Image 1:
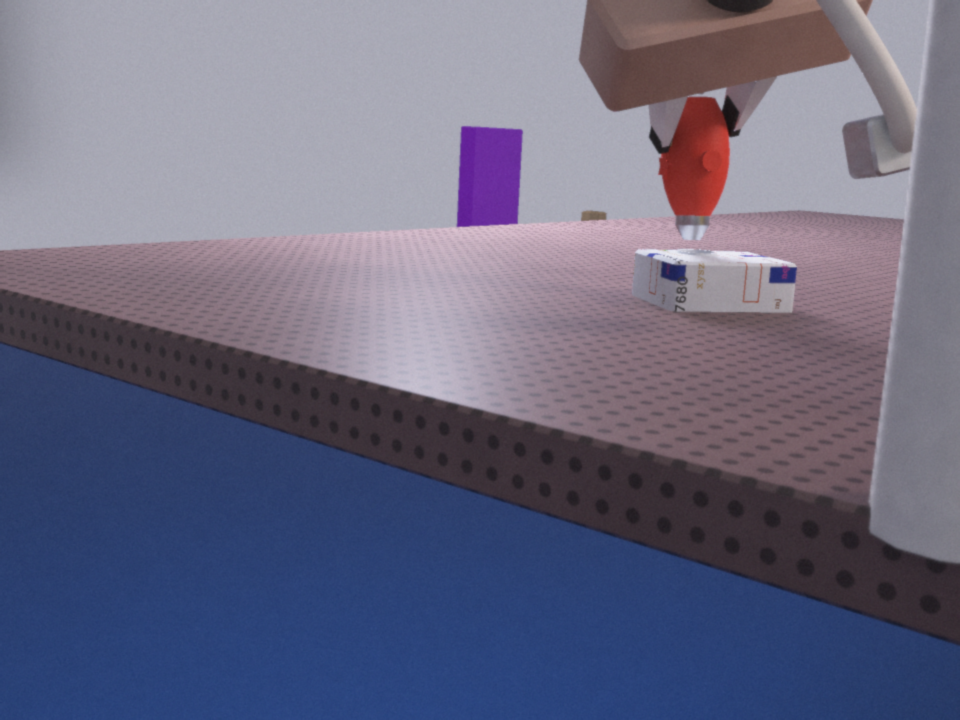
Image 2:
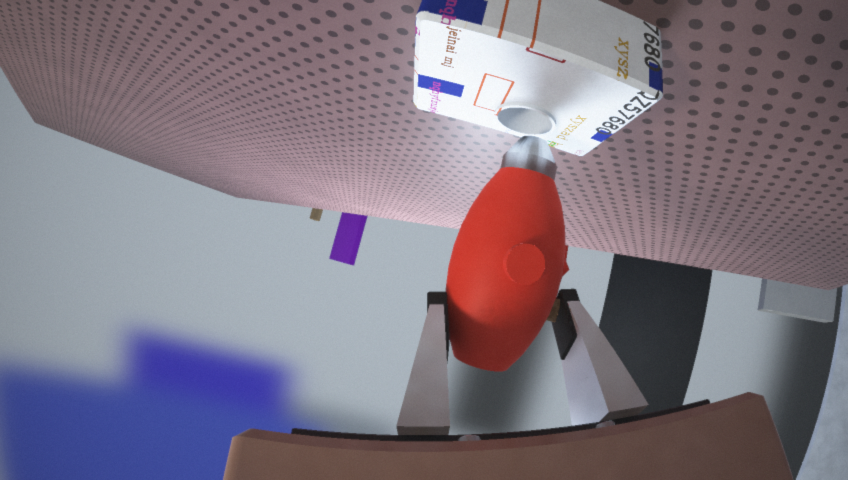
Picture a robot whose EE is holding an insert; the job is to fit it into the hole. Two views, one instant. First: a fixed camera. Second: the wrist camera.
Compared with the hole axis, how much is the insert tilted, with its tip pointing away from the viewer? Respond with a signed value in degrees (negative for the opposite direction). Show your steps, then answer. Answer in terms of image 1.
If it were straight, the insert would be seen about 85° from end-on
It's seen about 90° from end-on
Its rear end leans 90 - 85 = 5° away from the viewer, so its tip points toward the viewer
Answer: -5

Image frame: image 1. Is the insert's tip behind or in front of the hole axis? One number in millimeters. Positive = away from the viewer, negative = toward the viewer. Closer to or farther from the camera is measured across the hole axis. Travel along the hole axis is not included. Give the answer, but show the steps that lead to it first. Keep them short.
Image 1: tip at [691, 239], hole at [697, 251]
Image 2: tip at [534, 140], hole at [524, 121]
Let g be the gap along the axis, d the offset away from image 1's camera, and s the offset to the right in image 1
s ≈ -3.9 mm
In image 1 it looks 6.6 mm out along the axis: 1.0 g + 0.09 d = 6.6
In image 2 it looks 4.8 mm across the axis (right is positive): -0.6 d - 0.8 s = 4.8
Solving: g = 6.9 mm, d = -2.8 mm
Answer: -2.8

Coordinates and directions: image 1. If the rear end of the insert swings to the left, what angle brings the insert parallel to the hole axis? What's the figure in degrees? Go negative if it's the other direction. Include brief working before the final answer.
Tip at [691, 239]
50 mm back along its center line: [695, 154]
If it were straight, that would be at [699, 154]
The difference has a component of 4.0 px to the left
At about 1.72 px/mm, that's 4.0 / 1.72 = 2.3 mm
Its rear end leans asin(2.3 / 50) = 3° that way, so its tip points to the right
Answer: -3

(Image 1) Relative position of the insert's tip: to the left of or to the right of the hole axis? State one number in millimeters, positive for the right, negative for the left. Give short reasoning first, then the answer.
Tip at [691, 239], hole at [697, 251]
Gap along the axis ≈ 6.8 mm
Pushed straight in, it lands at [690, 251]
Its miss has a component of 6.7 px to the left
Scale that way ≈ 1.7 px/mm
Offset = 6.7 / 1.7 = 3.9 mm
Answer: -3.9
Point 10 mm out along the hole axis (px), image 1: [698, 234]
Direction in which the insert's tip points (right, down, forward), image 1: [-0.02, 0.99, 0.13]
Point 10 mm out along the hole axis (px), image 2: [520, 145]
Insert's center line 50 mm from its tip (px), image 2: [504, 274]
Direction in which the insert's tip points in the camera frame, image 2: [0.24, -0.97, 0.02]
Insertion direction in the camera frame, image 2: [0.25, -0.96, 0.11]
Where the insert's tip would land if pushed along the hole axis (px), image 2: [537, 124]
